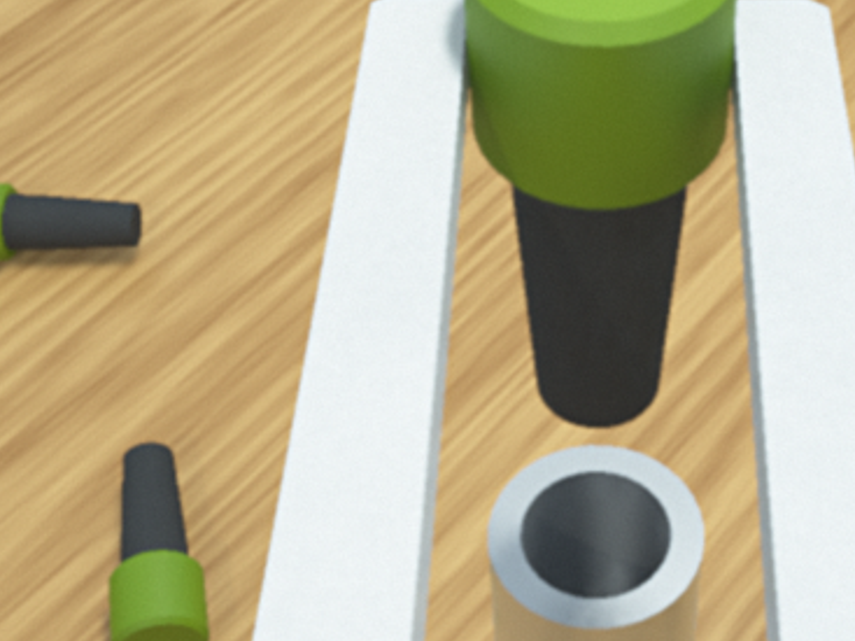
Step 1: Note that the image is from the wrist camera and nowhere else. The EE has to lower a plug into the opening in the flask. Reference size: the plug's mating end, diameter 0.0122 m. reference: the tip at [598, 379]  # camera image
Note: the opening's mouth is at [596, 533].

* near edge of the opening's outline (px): [595, 599]
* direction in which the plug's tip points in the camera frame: [-0.03, 0.69, 0.72]
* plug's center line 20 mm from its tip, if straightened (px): [600, 200]
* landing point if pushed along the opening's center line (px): [596, 532]
